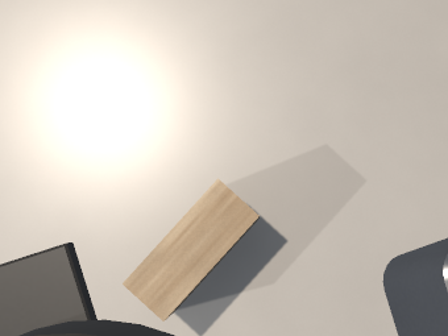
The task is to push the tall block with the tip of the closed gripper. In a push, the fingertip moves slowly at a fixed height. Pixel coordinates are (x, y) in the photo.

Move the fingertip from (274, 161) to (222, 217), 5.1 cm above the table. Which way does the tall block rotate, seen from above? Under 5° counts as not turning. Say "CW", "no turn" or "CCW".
no turn
